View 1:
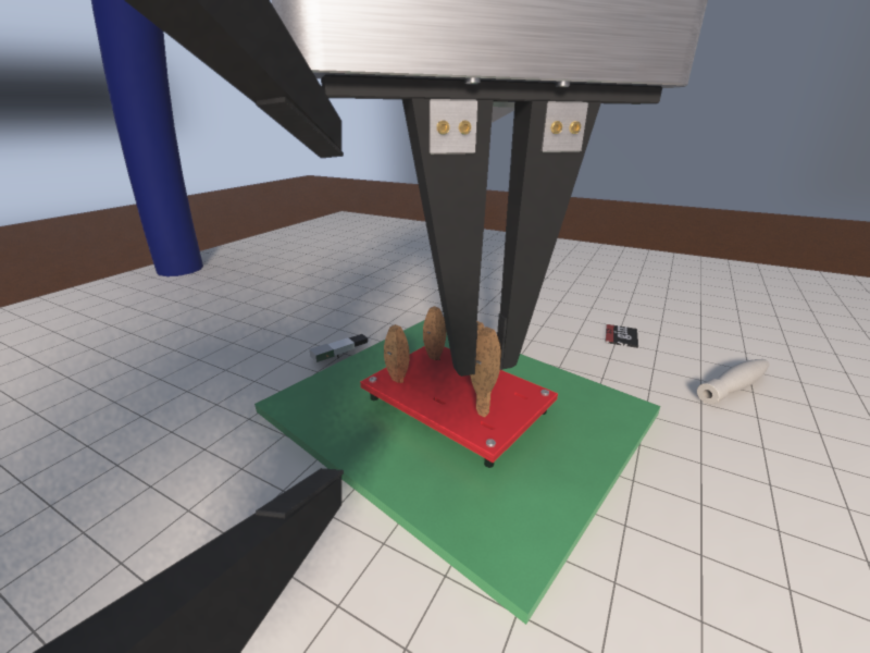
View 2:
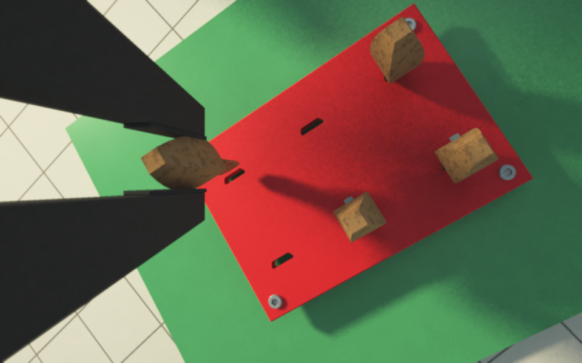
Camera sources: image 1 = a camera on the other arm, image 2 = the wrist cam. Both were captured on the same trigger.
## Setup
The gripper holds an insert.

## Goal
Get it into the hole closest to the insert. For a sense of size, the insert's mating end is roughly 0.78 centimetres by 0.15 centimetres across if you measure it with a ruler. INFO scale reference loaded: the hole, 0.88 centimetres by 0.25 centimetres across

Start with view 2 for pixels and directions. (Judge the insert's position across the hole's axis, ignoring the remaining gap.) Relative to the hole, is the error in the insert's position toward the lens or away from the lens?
Toward the lens
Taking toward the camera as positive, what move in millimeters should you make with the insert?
-2 mm
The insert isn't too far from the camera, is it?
No, it isn't.
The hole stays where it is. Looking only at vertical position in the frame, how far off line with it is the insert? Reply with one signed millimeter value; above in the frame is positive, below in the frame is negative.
+3 mm
